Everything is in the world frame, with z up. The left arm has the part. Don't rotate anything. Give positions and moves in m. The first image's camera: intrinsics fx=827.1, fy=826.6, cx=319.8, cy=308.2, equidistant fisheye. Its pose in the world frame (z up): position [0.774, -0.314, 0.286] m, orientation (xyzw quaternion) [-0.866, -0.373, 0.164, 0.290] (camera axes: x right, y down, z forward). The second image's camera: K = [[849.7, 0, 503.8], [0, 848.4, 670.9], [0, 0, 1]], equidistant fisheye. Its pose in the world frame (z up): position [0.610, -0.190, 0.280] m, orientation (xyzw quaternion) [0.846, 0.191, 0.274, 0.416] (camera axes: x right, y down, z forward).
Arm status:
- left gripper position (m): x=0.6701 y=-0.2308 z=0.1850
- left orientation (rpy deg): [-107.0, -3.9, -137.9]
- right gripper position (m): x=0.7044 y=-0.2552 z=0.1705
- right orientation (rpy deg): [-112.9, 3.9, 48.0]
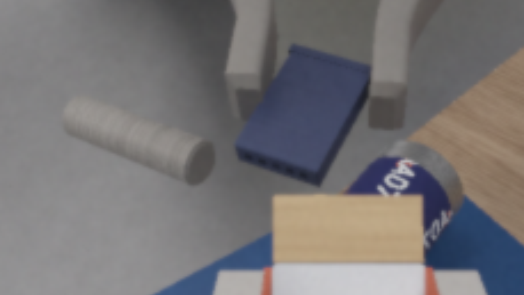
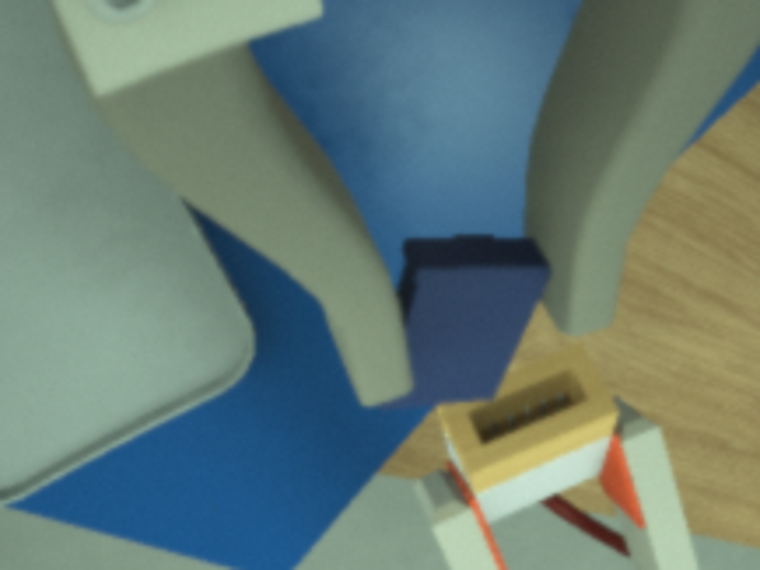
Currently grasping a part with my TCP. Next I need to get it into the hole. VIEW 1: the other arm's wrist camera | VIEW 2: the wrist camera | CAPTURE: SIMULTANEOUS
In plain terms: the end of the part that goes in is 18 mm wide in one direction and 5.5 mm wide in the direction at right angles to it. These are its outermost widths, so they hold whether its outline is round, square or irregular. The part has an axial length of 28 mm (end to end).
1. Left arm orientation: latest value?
[-107.0, -3.9, -137.9]
